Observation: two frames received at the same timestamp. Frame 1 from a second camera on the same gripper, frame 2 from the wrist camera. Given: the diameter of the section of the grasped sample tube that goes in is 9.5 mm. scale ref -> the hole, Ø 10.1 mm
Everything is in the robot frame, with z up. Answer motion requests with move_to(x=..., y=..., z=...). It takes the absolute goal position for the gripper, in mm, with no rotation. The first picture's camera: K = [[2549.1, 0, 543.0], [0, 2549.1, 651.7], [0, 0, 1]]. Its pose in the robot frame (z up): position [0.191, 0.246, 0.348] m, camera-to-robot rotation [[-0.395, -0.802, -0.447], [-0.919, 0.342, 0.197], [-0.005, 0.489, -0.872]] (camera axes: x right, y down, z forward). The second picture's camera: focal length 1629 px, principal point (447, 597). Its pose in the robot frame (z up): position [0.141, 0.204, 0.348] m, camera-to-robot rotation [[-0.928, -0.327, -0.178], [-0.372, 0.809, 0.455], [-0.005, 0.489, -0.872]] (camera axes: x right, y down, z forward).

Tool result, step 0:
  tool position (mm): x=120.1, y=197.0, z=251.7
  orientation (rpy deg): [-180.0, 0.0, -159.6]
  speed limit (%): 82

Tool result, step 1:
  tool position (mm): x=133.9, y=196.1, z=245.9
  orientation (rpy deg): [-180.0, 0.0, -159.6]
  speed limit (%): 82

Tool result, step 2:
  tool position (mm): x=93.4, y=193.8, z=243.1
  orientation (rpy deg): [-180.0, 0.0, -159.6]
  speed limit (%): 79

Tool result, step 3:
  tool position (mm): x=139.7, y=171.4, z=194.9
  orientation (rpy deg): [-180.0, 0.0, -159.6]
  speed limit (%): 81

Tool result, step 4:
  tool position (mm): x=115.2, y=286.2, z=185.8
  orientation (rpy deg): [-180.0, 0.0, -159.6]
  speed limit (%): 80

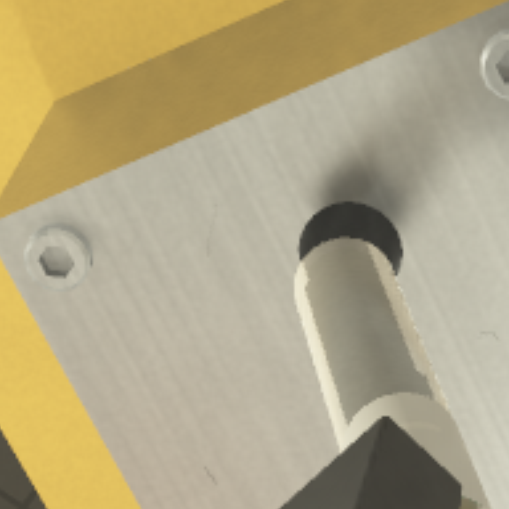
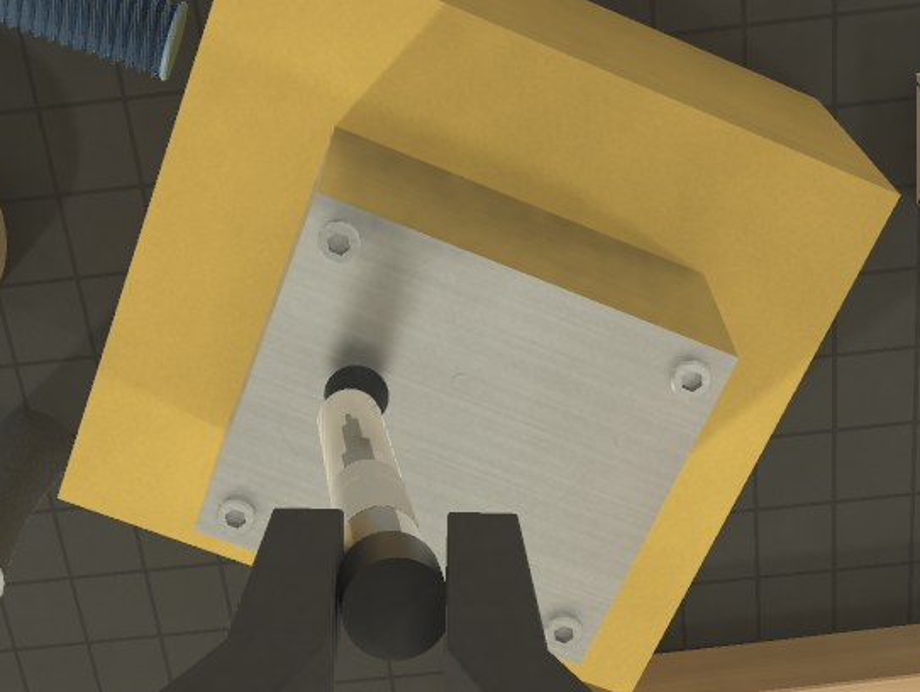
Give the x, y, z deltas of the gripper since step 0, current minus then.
x=-4.9, y=89.2, z=-65.9
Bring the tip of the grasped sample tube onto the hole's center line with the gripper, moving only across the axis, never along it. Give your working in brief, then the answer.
Now at x=115.2, y=286.2, z=185.8
Move by x=-0.7, y=0.4, z=0.0
x: 115.2 - 0.7 = 114.5
y: 286.2 + 0.4 = 286.6
z: 185.8 + 0.0 = 185.8
Final answer: move_to(x=114.5, y=286.6, z=185.8)
